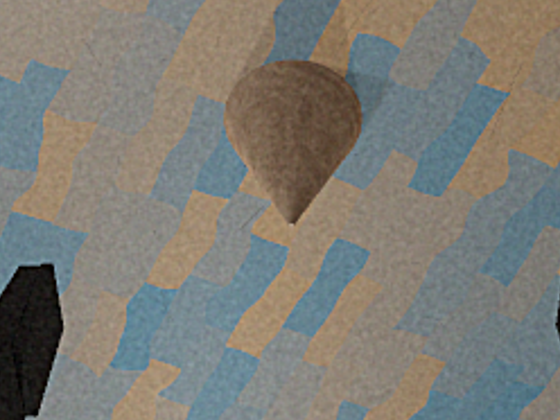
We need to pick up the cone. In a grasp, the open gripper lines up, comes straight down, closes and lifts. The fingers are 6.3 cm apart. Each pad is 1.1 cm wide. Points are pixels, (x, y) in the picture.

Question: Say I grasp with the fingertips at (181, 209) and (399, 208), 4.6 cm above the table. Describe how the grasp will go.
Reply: It's held firmly, and lifts cleanly.
